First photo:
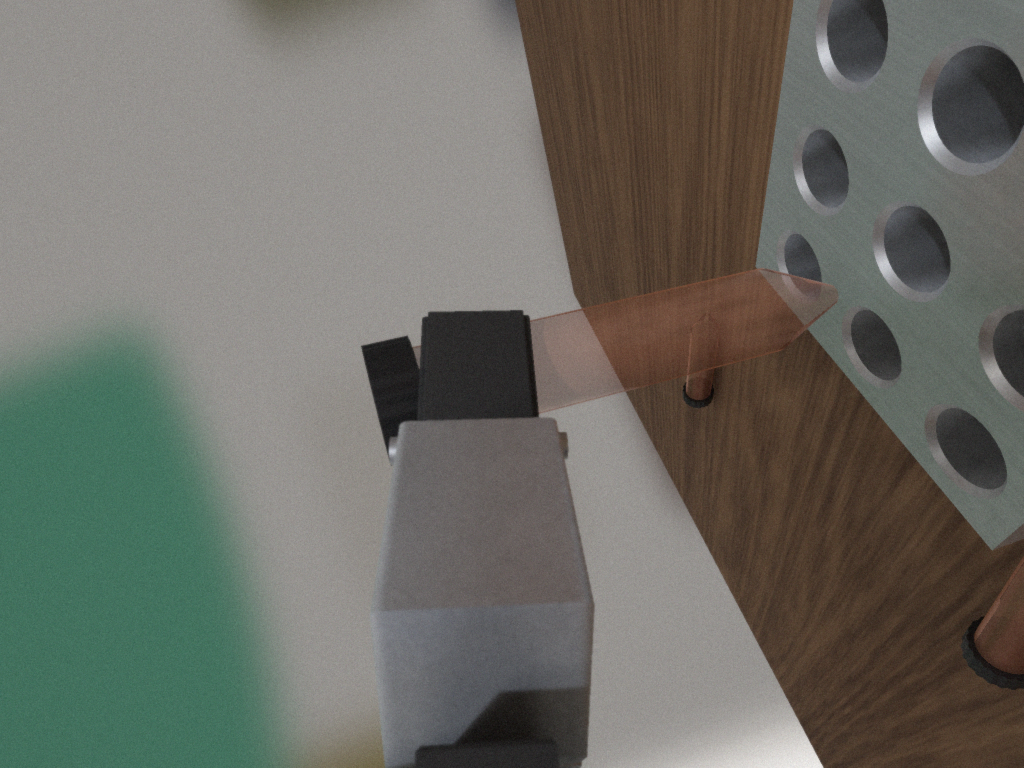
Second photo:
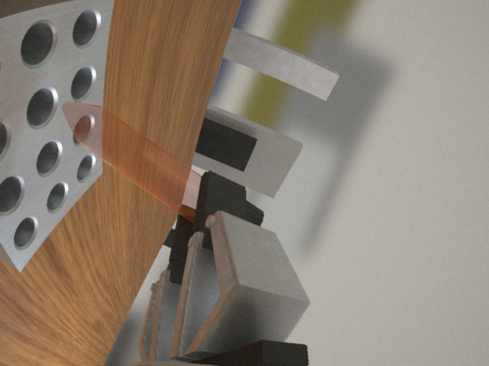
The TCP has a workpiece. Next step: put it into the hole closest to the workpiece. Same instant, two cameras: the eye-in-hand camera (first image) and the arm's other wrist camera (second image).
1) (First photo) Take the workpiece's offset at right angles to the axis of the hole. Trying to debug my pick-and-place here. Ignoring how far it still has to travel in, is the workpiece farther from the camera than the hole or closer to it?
Farther
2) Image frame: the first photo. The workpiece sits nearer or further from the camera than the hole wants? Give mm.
Further, 6.7 mm.
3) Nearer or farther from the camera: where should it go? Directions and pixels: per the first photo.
nearer
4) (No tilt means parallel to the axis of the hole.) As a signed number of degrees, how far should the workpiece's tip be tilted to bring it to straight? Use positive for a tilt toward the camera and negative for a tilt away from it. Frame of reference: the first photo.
+12.5°
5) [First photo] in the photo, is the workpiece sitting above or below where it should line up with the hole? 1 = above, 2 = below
2
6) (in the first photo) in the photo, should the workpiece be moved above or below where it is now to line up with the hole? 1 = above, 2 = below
1
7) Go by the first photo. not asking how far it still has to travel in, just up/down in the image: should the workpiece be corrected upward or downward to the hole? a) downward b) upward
b
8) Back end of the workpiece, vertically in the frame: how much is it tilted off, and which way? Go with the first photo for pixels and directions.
5.8°, up
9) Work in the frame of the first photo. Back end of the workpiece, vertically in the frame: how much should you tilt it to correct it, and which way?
5.8°, down
